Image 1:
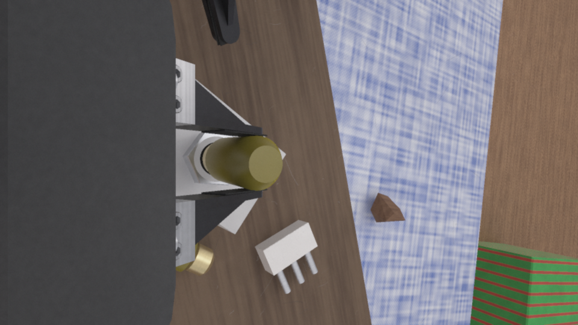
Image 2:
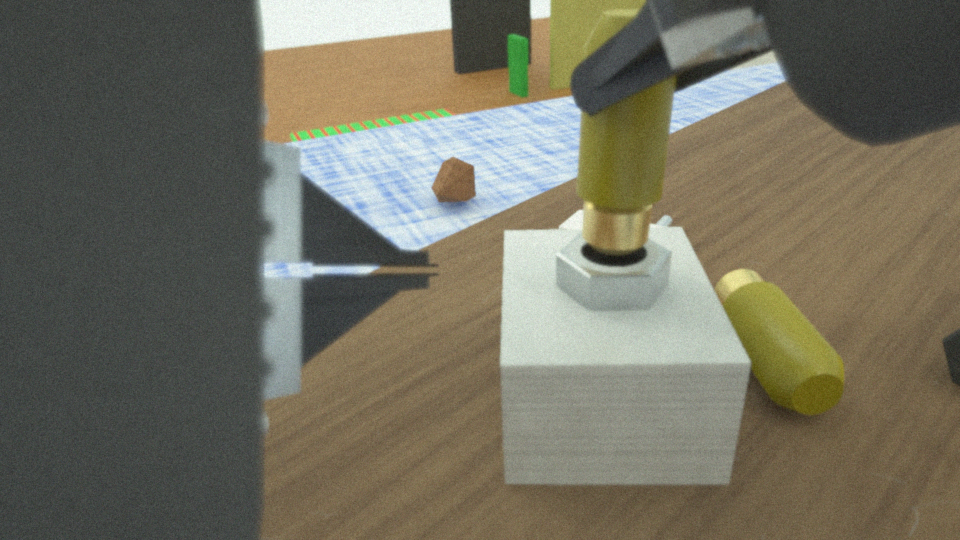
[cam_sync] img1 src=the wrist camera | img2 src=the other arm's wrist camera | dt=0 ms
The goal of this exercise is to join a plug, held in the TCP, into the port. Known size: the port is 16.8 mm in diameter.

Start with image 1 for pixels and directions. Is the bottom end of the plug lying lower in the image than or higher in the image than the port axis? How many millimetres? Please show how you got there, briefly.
Leading end at x=217, y=158, port at x=216, y=159
Gap along the axis ≈ 2.0 mm
Pushed straight in, it lands at x=216, y=158
Its miss has a component of 0.2 px toward the top of the picture
Scale that way ≈ 2.01 px/mm
Offset = 0.2 / 2.01 = 0.1 mm
Answer: higher, 0.1 mm
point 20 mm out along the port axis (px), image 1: x=230, y=158
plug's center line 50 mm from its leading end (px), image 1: x=260, y=163
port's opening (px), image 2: x=613, y=251
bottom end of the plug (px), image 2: x=614, y=244
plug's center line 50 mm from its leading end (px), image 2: x=632, y=37
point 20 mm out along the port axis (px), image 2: x=617, y=177
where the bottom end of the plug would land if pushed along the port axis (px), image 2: x=613, y=251
